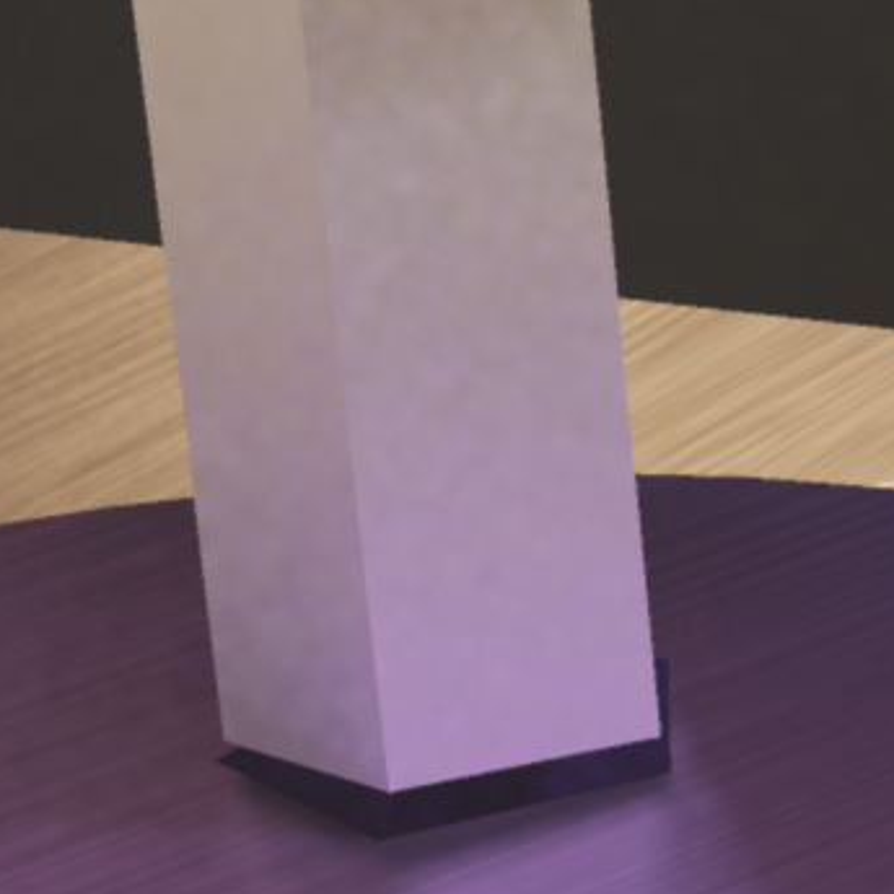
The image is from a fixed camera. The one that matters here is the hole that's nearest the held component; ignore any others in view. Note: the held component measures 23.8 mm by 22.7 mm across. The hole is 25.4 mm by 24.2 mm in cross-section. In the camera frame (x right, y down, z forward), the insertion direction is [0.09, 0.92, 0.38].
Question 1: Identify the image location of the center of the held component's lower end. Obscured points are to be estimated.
[461, 715]
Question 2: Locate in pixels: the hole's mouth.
[466, 734]
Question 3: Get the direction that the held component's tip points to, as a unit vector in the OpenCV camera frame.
[0.08, 0.96, 0.28]
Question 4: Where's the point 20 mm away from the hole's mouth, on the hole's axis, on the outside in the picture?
[419, 379]
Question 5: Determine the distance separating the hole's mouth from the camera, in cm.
26.5 cm
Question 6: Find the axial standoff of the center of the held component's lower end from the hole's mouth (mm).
1.2
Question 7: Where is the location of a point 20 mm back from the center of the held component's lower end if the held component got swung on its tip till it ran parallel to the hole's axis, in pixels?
[414, 358]
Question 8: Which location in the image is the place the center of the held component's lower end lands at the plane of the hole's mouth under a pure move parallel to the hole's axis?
[464, 736]
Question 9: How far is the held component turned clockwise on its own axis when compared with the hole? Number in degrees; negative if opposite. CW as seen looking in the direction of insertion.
-3
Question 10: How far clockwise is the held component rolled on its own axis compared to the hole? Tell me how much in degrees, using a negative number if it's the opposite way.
-3
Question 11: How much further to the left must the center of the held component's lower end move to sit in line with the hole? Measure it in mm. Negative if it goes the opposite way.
-0.1
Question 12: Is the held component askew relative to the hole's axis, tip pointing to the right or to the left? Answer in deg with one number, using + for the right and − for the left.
-1
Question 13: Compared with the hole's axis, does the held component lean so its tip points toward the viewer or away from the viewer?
Toward
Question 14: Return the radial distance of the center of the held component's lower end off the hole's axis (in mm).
0.2
